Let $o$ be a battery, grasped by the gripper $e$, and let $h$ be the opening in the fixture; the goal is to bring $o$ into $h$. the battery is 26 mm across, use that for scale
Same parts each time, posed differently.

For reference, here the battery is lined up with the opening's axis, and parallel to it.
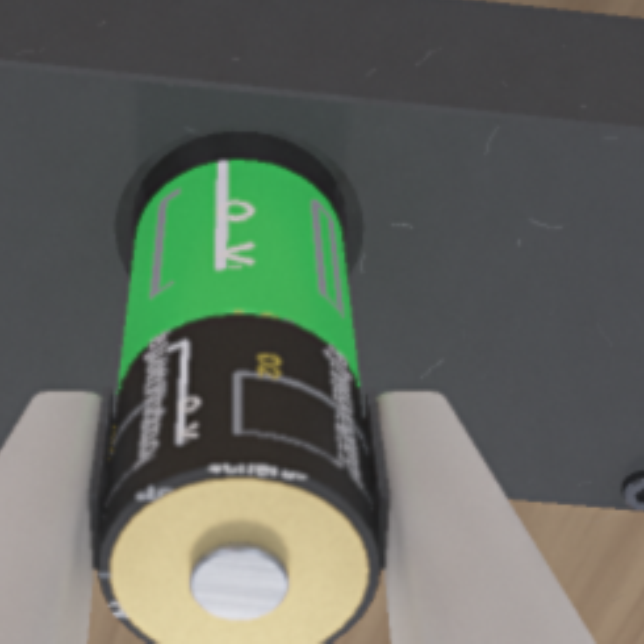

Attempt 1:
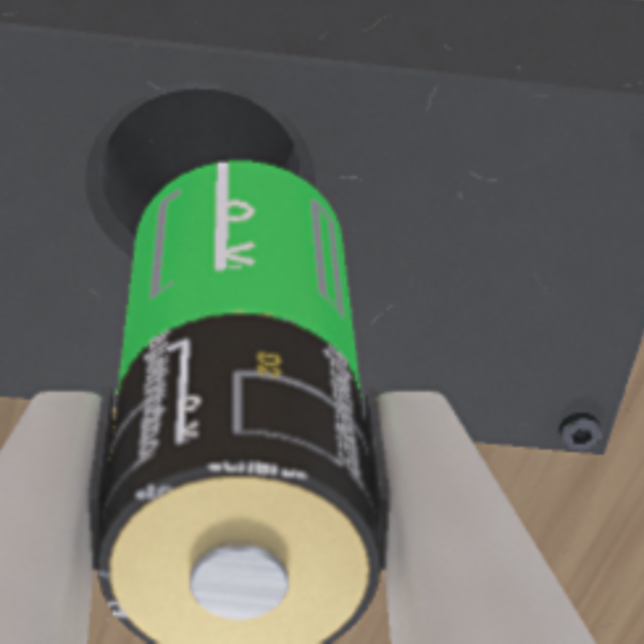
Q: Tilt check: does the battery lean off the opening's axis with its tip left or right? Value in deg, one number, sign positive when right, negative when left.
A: 0
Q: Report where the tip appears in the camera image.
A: (239, 247)
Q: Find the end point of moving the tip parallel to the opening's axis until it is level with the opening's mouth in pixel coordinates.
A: (239, 174)
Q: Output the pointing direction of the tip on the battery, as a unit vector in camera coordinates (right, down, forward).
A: [0.00, -0.43, 0.90]
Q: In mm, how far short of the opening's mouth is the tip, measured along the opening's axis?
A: 17 mm

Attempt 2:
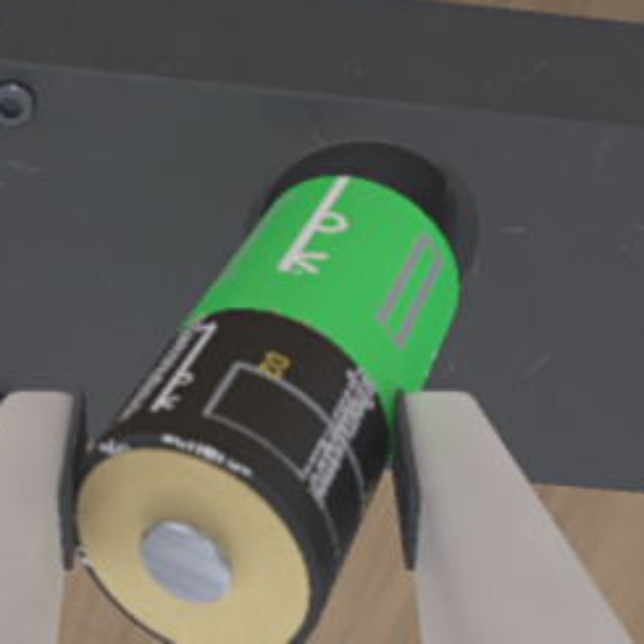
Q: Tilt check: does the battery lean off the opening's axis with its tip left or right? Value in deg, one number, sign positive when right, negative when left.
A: 22
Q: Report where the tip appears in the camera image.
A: (356, 268)
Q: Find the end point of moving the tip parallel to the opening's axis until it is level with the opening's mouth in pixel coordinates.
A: (348, 205)
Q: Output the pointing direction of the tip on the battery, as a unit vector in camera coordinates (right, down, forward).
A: [0.39, -0.36, 0.85]
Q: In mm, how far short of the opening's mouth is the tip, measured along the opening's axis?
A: 14 mm

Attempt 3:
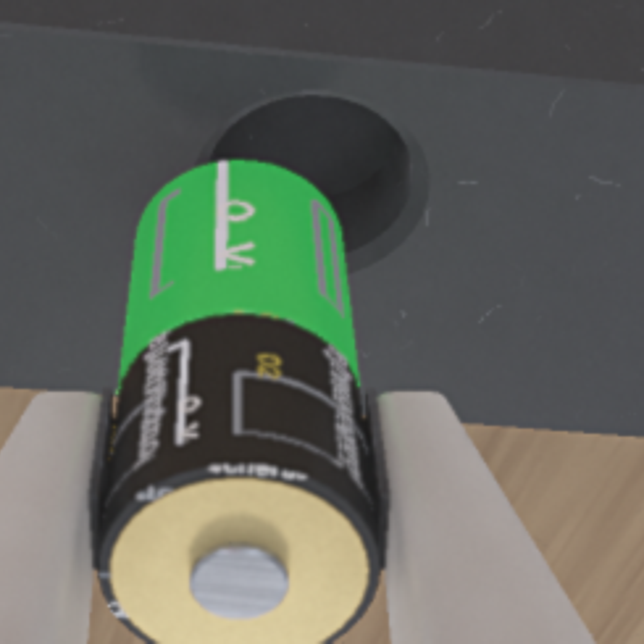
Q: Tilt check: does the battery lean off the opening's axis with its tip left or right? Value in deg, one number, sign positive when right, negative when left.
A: 0
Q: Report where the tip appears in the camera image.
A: (239, 246)
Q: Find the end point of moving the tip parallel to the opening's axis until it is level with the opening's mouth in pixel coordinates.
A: (238, 190)
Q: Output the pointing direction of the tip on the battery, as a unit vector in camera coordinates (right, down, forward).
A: [0.00, -0.44, 0.90]
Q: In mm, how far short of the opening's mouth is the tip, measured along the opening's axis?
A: 11 mm

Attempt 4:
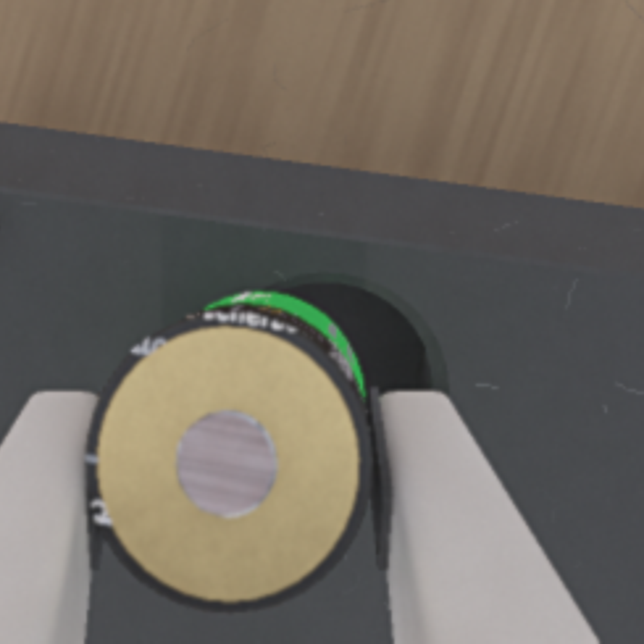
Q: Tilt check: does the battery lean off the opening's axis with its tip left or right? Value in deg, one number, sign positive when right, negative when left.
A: 2
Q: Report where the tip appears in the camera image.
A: (261, 396)
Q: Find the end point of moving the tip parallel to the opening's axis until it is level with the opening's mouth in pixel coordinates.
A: (262, 383)
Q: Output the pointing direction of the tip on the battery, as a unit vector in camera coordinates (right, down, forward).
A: [0.08, 0.17, 0.98]
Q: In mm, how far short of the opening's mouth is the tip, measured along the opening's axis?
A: 4 mm

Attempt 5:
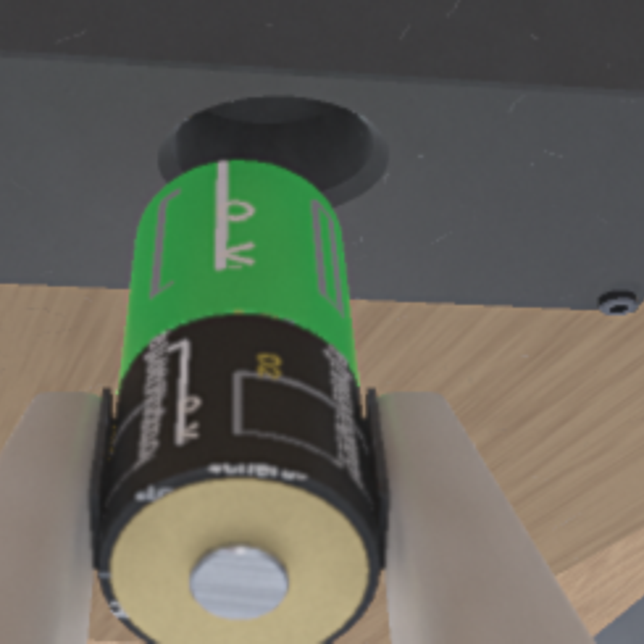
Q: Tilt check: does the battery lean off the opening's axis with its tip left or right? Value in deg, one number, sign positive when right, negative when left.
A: 0
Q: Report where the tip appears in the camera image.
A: (239, 246)
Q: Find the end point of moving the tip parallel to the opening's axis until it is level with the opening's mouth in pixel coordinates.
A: (237, 136)
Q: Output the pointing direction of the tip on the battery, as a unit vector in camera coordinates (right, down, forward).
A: [0.00, -0.44, 0.90]
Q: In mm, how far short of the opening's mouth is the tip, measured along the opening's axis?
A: 16 mm

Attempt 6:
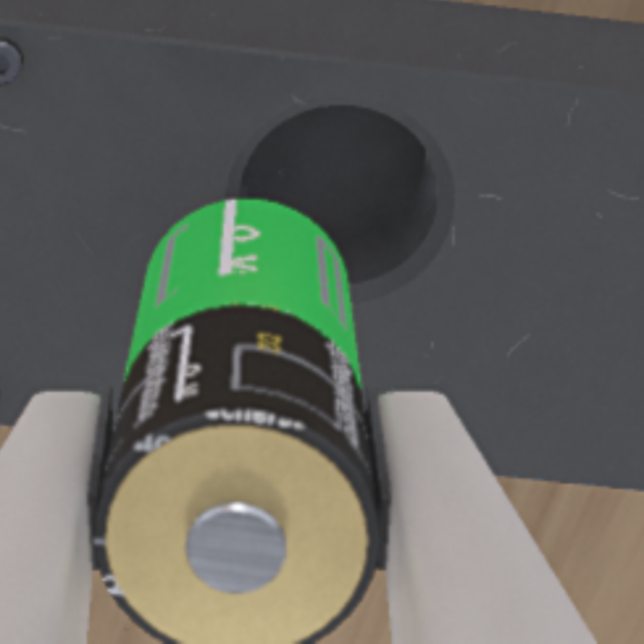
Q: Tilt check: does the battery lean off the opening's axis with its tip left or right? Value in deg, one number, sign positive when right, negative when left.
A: 1
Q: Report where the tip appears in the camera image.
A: (246, 293)
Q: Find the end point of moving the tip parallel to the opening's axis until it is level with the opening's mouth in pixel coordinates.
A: (245, 233)
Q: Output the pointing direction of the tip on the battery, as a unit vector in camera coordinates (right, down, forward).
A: [0.02, -0.24, 0.97]
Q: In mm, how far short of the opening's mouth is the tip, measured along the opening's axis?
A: 16 mm

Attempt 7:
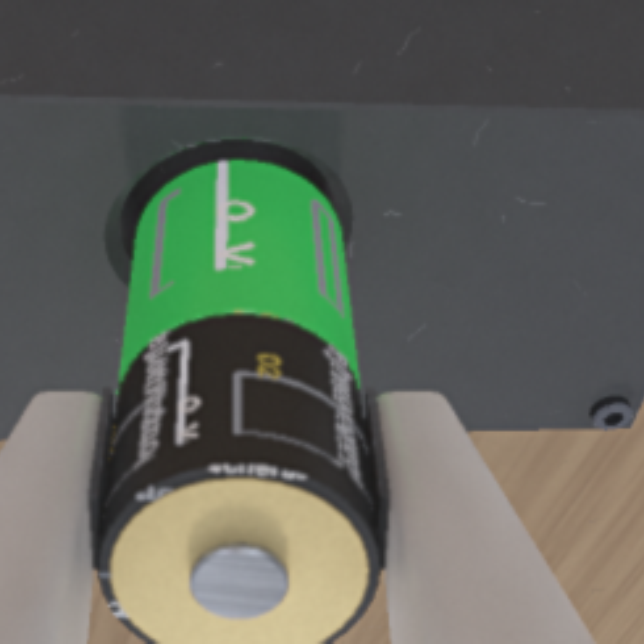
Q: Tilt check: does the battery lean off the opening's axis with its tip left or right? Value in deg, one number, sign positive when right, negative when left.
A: 5
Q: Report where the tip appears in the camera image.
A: (239, 246)
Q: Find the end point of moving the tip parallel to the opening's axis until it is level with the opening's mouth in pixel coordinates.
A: (236, 232)
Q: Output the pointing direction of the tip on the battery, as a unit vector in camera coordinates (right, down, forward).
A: [0.00, -0.44, 0.90]
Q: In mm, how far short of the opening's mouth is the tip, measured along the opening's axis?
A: 3 mm
